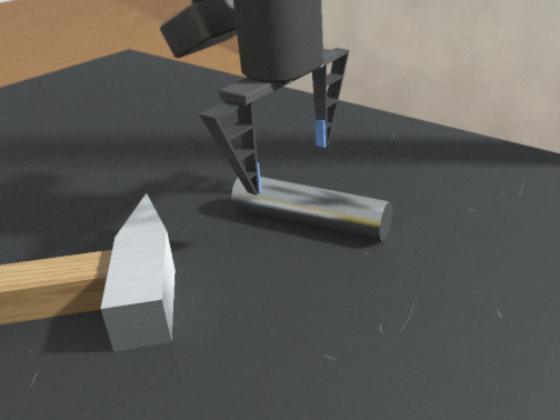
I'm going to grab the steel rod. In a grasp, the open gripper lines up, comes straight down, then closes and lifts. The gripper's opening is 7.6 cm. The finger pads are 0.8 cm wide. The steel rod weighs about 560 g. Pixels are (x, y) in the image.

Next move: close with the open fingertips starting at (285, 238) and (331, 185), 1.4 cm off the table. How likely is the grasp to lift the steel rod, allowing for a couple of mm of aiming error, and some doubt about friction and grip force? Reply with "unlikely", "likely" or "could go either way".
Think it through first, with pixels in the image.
Way in: clear.
The fingers overlap it by 1.4 cm from their tips.
Width at the pads: 2.7 cm
Once gripped, the pads press on it about 5° from head-on.
Weight: about 560 g
Center of mass: (310, 205), 0.2 cm horizontally from the middle of where it's gripped
The pads can hold that.
Answer: likely
